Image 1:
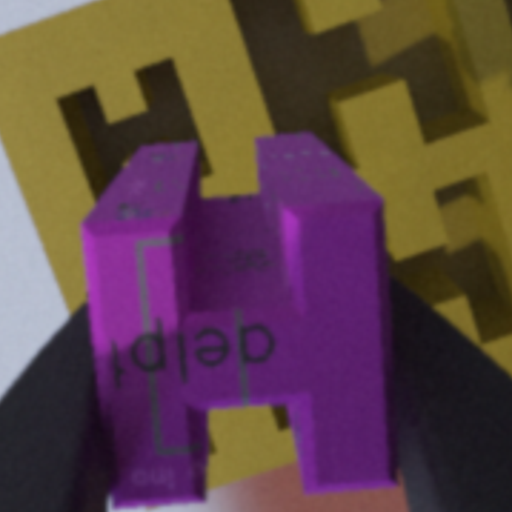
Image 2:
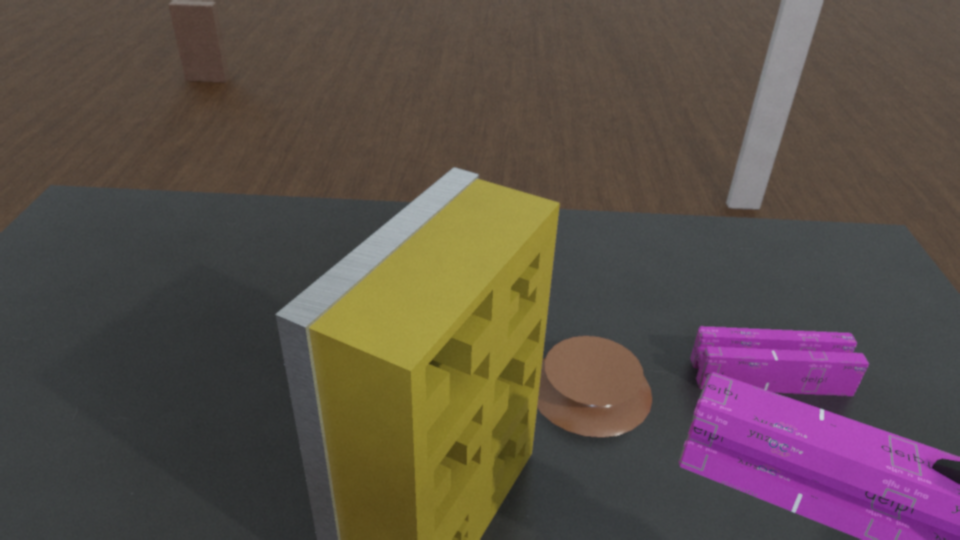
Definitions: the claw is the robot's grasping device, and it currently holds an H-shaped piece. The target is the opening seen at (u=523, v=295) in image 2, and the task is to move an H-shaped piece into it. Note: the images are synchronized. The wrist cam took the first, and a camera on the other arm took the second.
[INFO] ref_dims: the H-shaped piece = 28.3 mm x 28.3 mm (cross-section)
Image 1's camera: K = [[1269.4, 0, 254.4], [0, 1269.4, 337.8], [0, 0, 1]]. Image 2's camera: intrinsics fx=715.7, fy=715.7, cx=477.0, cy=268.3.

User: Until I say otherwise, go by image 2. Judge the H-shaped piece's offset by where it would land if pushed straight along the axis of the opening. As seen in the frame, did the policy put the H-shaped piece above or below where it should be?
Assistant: Below
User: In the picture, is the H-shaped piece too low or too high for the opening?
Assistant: It's too low in the picture.
